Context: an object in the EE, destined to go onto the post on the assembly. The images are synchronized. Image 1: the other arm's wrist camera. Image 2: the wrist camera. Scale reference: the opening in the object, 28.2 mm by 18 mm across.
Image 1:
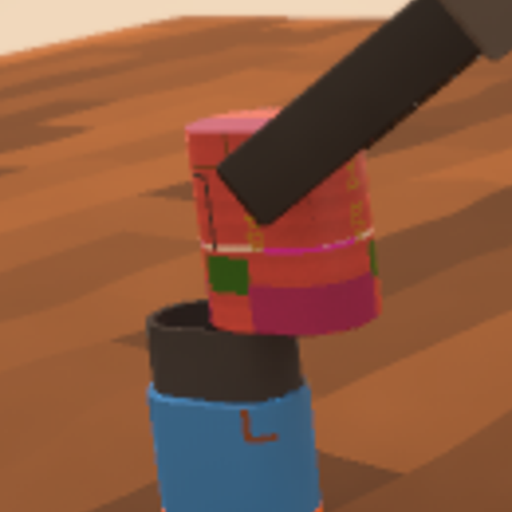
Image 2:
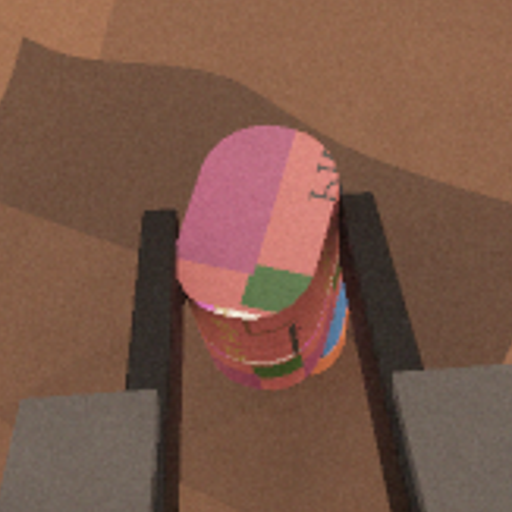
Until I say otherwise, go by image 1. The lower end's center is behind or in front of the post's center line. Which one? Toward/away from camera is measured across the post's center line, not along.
In front
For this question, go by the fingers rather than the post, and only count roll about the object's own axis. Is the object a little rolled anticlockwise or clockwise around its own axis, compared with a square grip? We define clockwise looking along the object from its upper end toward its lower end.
Clockwise
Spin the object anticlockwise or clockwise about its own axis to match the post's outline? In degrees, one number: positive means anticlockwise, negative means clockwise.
3
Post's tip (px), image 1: (219, 315)
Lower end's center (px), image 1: (296, 316)
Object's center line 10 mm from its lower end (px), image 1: (289, 260)
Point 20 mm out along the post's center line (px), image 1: (206, 205)
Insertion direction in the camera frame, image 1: [0.10, 0.95, 0.29]
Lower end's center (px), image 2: (275, 306)
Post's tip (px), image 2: (288, 226)
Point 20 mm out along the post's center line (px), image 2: (279, 176)
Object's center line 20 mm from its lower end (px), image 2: (265, 259)
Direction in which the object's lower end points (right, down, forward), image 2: [0.16, 0.36, 0.92]
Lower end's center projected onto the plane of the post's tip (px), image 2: (275, 307)
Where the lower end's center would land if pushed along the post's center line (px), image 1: (296, 320)
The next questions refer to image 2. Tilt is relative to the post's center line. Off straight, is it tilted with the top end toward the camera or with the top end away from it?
Top away
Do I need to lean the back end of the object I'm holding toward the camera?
Yes.
